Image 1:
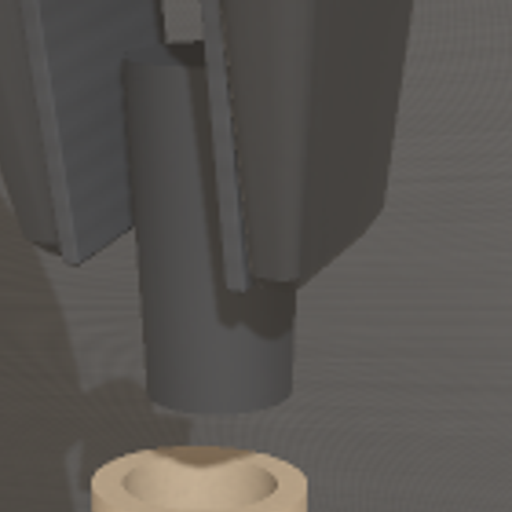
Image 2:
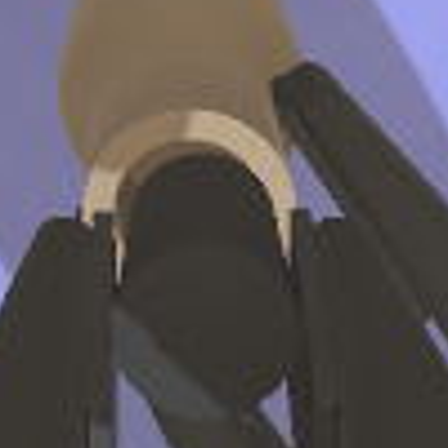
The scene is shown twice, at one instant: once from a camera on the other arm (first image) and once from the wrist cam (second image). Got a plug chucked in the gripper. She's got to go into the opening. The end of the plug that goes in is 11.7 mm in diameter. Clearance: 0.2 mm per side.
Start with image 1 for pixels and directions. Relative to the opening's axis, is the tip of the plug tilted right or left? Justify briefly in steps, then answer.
Tip at [219, 390]
10 mm back along its center line: [217, 252]
If it were straight, that would be at [221, 251]
The difference has a component of 4.4 px left
At about 13.8 px/mm, that's 4.4 / 13.8 = 0.3 mm
Its rear end leans asin(0.3 / 10) = 2° that way, so its tip points right
=> Right

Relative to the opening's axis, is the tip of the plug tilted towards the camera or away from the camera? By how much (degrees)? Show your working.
Tip at [219, 390]
10 mm back along its center line: [217, 252]
If it were straight, that would be at [221, 251]
The difference has a component of 0.7 px towards the camera
At about 3.14 px/mm, that's 0.7 / 3.14 = 0.2 mm
Its rear end leans asin(0.2 / 10) = 1° that way, so its tip points away from the camera
=> Away, 1 degree

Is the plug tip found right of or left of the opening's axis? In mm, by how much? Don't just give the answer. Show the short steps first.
Tip at [219, 390], opening at [199, 482]
Gap along the axis ≈ 7.0 mm
Pushed straight in, it lands at [218, 479]
Its miss has a component of 18.5 px right
Scale that way ≈ 12.7 px/mm
Offset = 18.5 / 12.7 = 1.5 mm
=> Right, 1.5 mm

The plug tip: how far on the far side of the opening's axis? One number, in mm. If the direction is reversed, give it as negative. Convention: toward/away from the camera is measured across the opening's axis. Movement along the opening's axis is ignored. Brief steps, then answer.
Image 1: tip at [219, 390], opening at [199, 482]
Image 2: tip at [203, 222], opening at [189, 213]
Let g be the gap along the axis, d the offset away from image 1's camera, and s the offset to the right in image 1
s ≈ 1.5 mm
In image 1 it looks 6.8 mm out along the axis: 0.94 g + 0.34 d = 6.8
In image 2 it looks 0.7 mm out along the axis: 0.28 g - 0.84 d - 0.47 s = 0.7
Solving: g = 7.0 mm, d = 0.7 mm
=> 0.7
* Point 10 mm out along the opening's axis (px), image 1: [200, 352]
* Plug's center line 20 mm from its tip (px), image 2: [205, 317]
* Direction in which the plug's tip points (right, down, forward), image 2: [-0.06, -0.41, 0.91]
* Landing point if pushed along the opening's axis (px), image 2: [201, 197]
